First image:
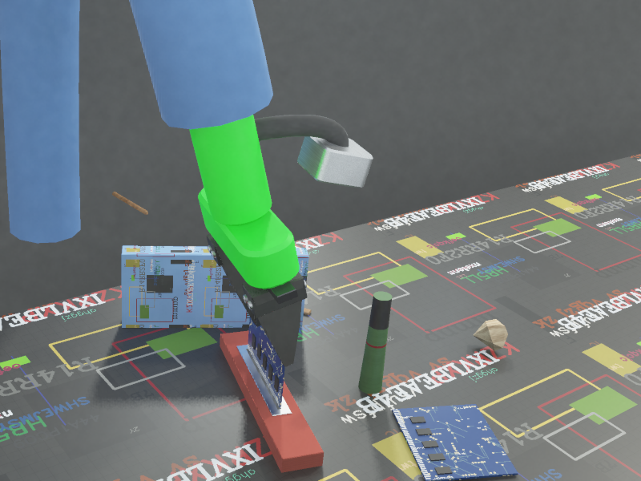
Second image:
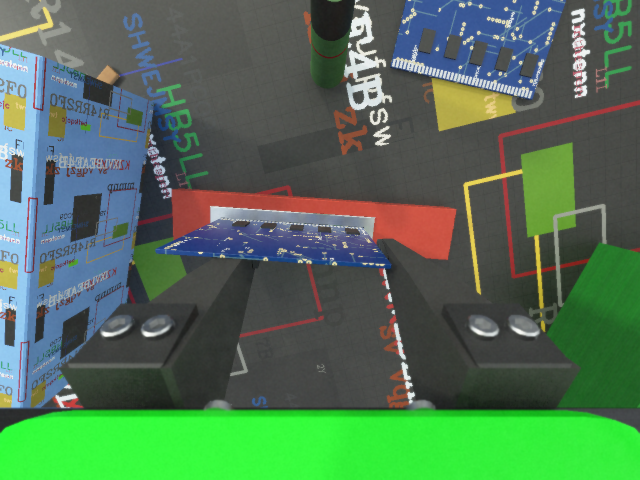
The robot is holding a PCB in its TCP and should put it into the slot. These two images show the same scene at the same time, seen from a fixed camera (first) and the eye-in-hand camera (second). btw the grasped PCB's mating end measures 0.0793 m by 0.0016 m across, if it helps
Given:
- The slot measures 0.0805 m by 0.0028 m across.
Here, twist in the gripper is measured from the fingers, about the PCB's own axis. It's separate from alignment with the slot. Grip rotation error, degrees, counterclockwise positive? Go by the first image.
-4°
